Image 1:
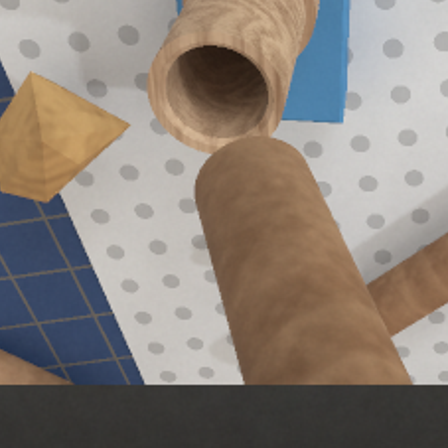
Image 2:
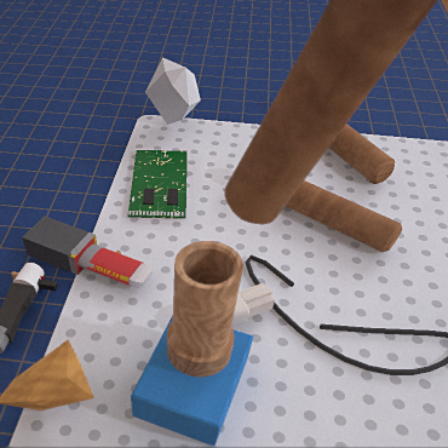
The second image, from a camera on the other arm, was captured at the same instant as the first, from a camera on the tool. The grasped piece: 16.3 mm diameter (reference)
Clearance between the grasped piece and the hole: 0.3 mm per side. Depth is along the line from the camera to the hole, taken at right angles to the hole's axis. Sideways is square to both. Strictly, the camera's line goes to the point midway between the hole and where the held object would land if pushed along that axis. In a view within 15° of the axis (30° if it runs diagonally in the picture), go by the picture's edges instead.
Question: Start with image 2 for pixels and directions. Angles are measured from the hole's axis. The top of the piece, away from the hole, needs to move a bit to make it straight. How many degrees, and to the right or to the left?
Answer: 18.8° to the left
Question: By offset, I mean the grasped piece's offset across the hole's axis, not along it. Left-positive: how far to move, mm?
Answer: 9.1 mm
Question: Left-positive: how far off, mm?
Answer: -9.1 mm
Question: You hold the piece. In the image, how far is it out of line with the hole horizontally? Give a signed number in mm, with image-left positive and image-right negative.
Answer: -9.1 mm
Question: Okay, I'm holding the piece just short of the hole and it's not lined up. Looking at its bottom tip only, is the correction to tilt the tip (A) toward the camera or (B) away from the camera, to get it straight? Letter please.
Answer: A
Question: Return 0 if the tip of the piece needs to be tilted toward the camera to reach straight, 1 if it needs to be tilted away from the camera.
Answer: 0
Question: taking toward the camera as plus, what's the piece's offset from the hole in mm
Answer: +1.9 mm
